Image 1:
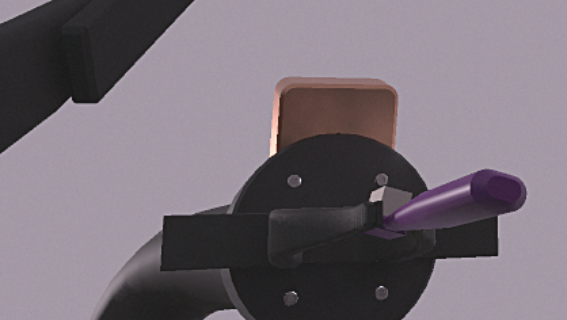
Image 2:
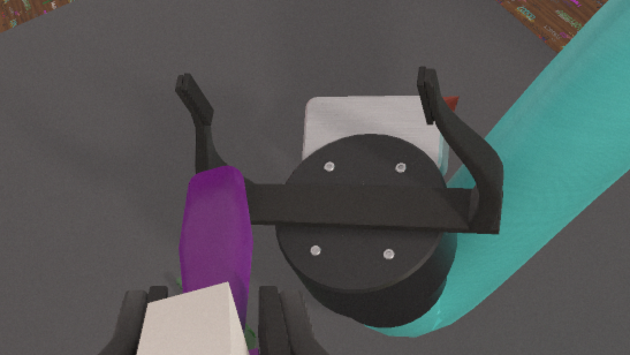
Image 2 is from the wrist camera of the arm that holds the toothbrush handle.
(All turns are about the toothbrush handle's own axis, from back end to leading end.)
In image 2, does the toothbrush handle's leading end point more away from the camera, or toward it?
Away
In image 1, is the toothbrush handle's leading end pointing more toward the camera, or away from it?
Toward
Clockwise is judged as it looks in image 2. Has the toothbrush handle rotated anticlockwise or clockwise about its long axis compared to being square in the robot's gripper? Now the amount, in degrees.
Anticlockwise, 16°
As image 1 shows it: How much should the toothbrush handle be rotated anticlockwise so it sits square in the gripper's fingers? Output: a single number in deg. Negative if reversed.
16
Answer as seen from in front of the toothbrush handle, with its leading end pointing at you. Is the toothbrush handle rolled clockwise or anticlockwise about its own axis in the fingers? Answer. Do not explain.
Clockwise
